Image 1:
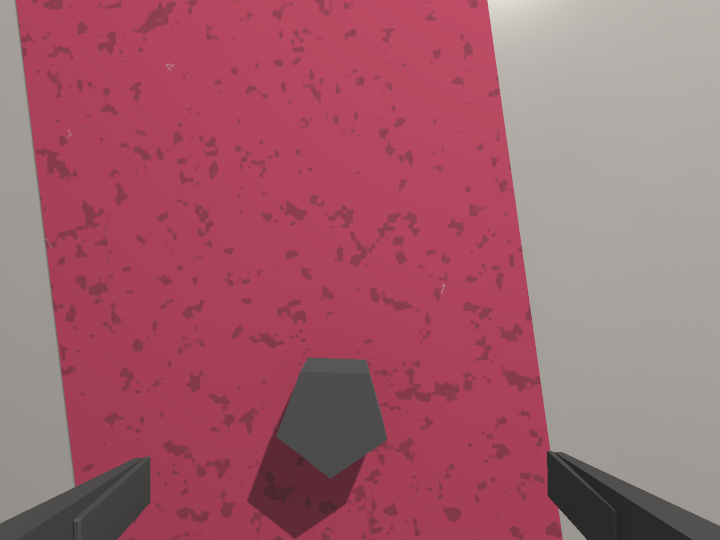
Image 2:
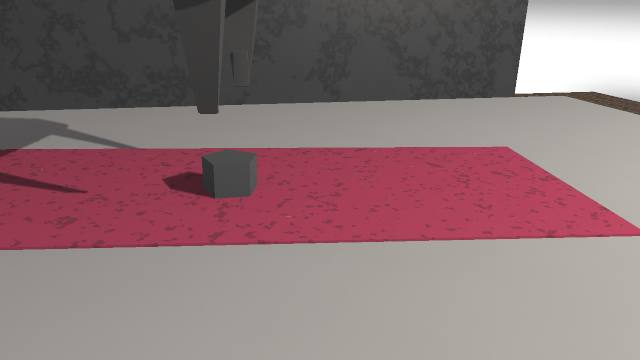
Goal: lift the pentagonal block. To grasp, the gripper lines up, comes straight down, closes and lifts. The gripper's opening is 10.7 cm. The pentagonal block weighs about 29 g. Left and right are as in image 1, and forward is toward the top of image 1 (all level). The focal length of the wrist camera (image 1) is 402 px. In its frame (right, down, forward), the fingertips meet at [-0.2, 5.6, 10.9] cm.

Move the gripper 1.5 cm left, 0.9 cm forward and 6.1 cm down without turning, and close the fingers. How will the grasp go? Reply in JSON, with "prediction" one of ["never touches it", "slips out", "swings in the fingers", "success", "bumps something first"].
{"prediction": "success"}

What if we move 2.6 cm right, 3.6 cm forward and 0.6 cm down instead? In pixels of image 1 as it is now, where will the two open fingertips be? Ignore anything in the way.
[255, 339] and [624, 337]

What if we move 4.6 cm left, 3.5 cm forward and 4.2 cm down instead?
[82, 328] and [370, 326]

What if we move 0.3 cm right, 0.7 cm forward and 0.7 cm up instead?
[149, 465] and [572, 459]

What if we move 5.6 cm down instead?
[219, 409] and [480, 406]

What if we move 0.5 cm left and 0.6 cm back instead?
[130, 501] and [527, 494]
